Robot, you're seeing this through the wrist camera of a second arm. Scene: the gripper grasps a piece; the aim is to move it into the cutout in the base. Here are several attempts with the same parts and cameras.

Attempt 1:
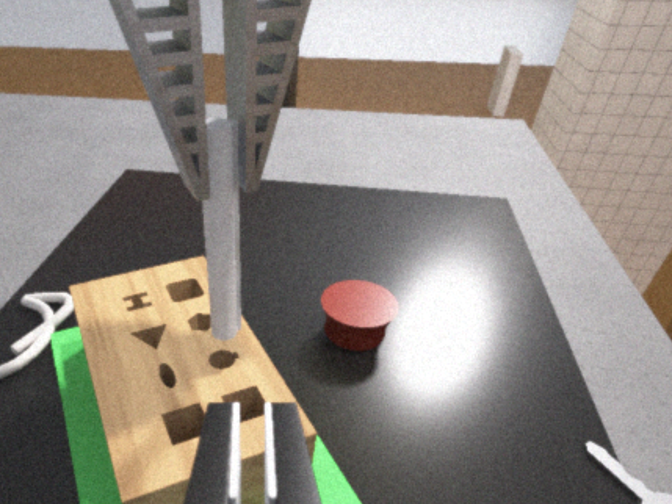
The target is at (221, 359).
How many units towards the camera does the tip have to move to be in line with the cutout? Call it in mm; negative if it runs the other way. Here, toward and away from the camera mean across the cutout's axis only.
-3.7

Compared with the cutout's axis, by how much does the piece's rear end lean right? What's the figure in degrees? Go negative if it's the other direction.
0

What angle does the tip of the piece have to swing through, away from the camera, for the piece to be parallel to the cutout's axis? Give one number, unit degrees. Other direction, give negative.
0

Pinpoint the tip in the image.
(224, 331)

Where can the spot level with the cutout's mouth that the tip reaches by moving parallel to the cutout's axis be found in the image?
(225, 364)

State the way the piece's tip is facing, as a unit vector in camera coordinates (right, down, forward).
[0.01, 0.76, 0.65]

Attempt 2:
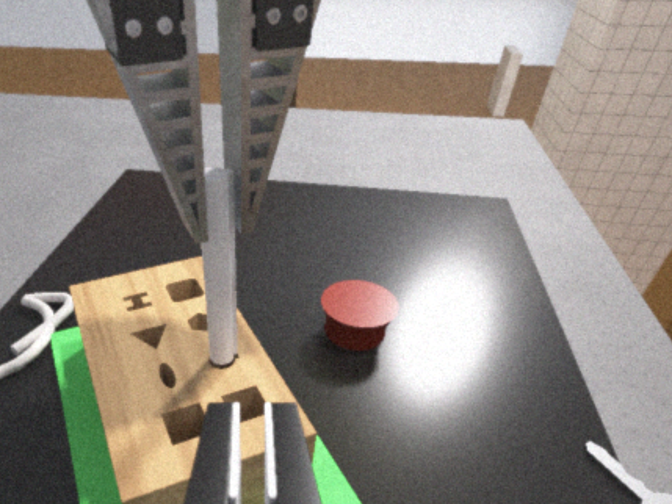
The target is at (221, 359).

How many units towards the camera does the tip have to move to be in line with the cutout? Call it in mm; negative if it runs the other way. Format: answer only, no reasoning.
0.0

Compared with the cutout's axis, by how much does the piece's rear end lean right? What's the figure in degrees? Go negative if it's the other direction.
0

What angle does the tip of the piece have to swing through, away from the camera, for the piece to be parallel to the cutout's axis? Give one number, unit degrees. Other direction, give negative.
0

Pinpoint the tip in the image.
(221, 355)

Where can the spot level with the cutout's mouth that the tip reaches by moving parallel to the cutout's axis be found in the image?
(221, 359)

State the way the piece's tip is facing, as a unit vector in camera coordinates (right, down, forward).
[0.01, 0.76, 0.65]

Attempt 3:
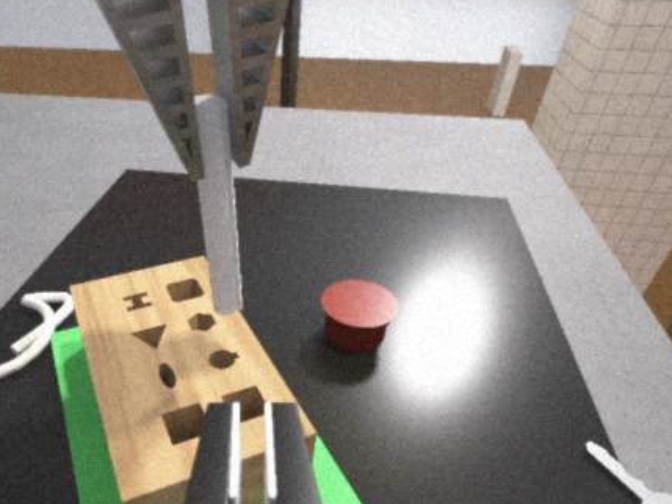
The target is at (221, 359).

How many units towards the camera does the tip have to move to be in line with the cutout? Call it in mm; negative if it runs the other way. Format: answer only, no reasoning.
+7.7

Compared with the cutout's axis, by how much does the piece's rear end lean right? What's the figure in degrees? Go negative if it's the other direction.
-3

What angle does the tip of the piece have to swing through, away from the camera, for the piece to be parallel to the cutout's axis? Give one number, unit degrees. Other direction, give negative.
-1

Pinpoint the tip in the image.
(225, 307)

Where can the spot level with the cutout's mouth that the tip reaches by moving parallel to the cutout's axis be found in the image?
(227, 347)

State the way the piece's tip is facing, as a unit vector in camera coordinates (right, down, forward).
[0.05, 0.75, 0.66]

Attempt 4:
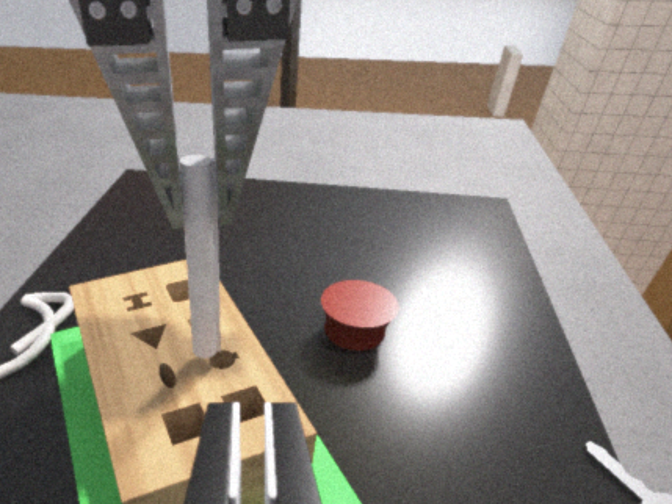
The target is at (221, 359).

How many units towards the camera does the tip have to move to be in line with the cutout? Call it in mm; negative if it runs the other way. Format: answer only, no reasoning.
+1.9

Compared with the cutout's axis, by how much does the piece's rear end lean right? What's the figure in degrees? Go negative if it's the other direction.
+1

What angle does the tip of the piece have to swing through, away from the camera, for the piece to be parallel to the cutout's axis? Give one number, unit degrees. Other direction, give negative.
+3

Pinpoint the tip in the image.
(204, 350)

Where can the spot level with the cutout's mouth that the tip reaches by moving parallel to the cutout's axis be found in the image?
(205, 357)

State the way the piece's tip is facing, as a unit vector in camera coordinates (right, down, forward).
[-0.01, 0.79, 0.61]

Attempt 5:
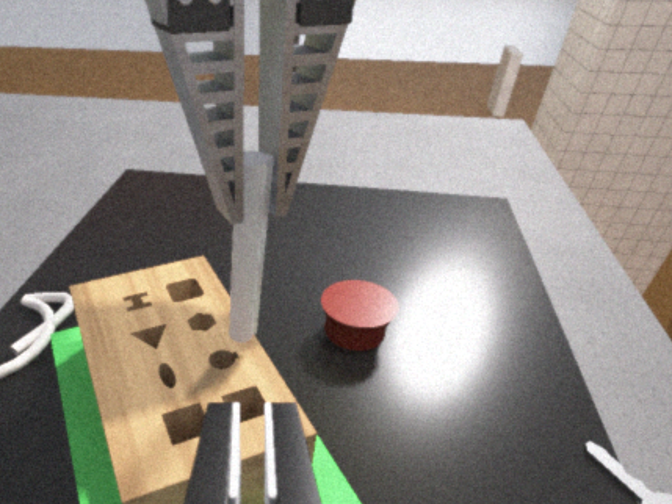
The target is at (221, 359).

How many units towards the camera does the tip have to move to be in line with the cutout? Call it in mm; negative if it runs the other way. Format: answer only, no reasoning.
+8.9

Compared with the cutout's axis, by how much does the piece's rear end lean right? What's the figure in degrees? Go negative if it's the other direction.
+3

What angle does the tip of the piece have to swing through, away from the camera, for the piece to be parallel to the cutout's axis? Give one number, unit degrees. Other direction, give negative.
-5

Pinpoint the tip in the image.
(240, 333)

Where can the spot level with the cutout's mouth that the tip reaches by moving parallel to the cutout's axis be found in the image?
(240, 345)

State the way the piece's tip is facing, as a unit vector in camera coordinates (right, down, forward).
[-0.05, 0.70, 0.72]

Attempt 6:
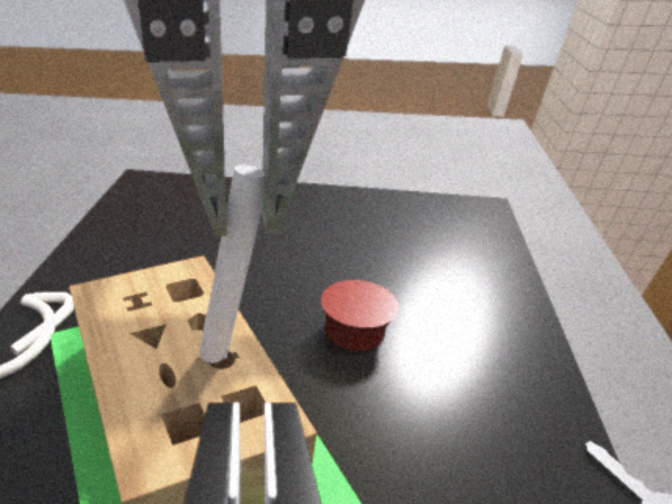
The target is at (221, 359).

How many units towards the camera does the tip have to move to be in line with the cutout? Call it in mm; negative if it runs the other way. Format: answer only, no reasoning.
+1.6

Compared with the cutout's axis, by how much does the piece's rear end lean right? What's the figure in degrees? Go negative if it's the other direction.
+12

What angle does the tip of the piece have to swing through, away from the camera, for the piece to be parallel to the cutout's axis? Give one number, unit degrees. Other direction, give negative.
+3

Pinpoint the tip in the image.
(210, 354)

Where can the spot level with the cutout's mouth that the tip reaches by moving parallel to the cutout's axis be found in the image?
(210, 357)

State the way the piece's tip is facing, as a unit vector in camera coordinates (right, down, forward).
[-0.20, 0.79, 0.58]

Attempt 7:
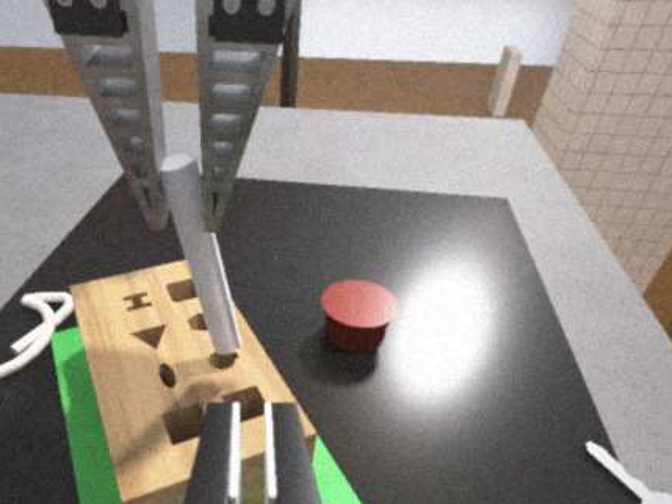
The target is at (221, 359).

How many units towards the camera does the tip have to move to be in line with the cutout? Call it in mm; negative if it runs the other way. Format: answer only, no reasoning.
-2.3

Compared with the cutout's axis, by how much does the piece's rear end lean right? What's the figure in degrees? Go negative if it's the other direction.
-9

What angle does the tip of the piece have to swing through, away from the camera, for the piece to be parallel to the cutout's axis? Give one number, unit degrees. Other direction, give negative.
-3

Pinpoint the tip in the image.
(225, 345)

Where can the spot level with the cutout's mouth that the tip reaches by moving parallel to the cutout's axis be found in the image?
(226, 362)

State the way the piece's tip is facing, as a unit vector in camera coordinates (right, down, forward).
[0.17, 0.70, 0.69]

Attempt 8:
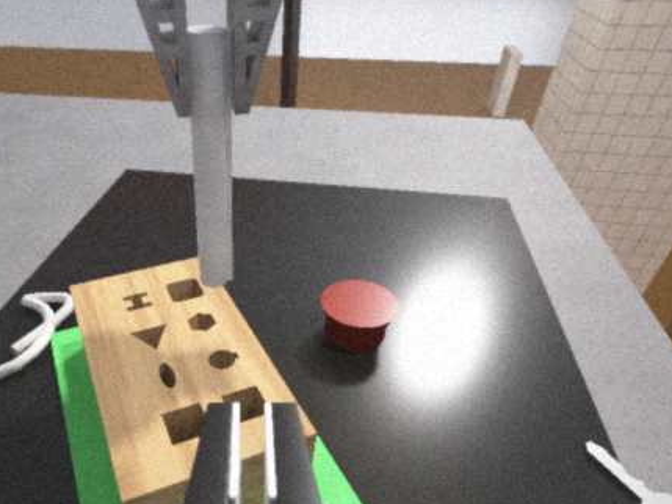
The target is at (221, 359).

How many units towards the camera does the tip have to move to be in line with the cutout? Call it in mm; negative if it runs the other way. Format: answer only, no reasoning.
-1.7

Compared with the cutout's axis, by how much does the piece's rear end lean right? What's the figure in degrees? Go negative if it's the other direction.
+1

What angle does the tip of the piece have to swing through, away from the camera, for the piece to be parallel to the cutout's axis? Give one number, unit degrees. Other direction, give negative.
-1

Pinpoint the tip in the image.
(213, 279)

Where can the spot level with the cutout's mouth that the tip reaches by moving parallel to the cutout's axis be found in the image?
(218, 362)

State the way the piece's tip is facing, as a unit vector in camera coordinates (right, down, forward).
[-0.01, 0.74, 0.67]
